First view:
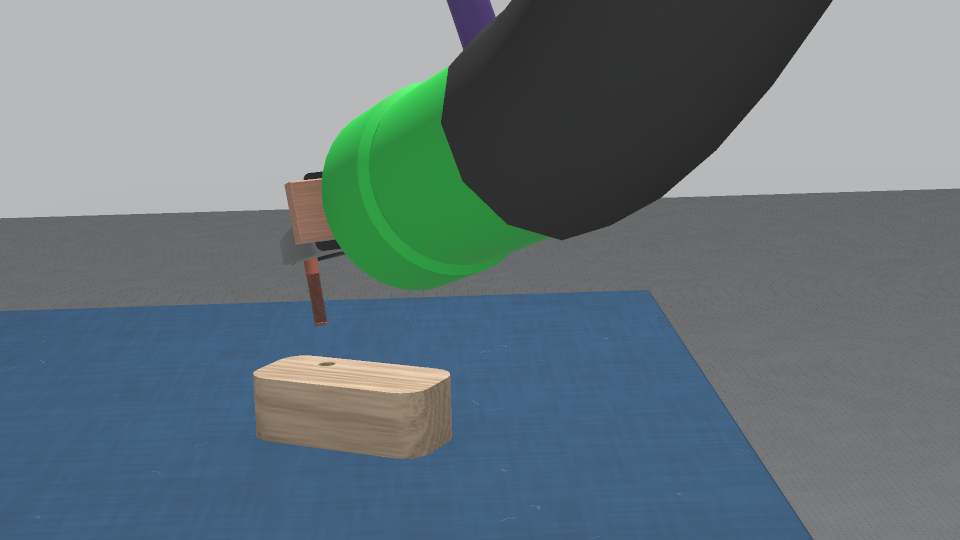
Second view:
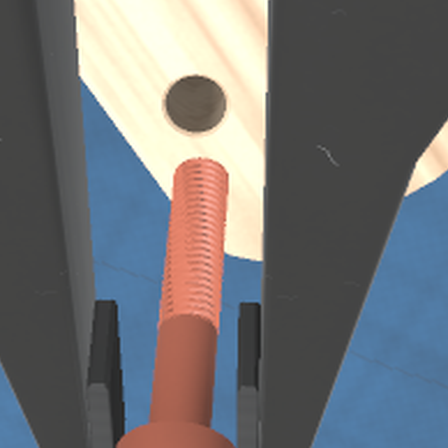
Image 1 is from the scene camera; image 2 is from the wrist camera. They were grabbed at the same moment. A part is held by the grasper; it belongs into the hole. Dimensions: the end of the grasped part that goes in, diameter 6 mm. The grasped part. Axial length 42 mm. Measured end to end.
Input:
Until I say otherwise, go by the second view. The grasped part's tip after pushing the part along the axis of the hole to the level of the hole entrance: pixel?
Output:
[206, 114]

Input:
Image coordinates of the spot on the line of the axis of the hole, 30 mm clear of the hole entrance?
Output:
[184, 220]

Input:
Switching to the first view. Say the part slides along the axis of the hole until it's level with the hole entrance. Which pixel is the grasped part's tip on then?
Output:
[323, 363]

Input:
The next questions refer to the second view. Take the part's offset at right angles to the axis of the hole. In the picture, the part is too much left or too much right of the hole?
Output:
Too much right

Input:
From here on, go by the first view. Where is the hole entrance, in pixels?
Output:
[326, 363]

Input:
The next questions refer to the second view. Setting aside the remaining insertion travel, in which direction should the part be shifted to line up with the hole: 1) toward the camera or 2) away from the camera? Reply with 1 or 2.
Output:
1

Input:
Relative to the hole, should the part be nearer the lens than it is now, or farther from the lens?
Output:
Nearer

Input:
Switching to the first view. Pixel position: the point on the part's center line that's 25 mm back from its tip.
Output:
[311, 266]

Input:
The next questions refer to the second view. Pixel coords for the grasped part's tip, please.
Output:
[201, 176]

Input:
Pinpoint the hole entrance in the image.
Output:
[195, 105]

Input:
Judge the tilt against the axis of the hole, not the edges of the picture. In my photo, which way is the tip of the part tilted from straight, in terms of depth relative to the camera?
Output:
Toward the camera

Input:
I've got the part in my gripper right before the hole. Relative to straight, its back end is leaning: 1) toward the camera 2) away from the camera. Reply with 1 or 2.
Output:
2

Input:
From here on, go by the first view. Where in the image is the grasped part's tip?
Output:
[321, 324]

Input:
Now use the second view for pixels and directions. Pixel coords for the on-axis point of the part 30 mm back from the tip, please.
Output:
[182, 402]

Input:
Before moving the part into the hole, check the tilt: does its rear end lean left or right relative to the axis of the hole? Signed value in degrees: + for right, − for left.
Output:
-0.1

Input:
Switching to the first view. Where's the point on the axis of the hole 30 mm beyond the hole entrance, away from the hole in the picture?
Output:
[323, 294]

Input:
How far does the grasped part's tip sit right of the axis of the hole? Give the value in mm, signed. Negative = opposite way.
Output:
-1.6

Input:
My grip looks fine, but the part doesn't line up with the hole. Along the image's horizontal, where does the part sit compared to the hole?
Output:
To the left of it.
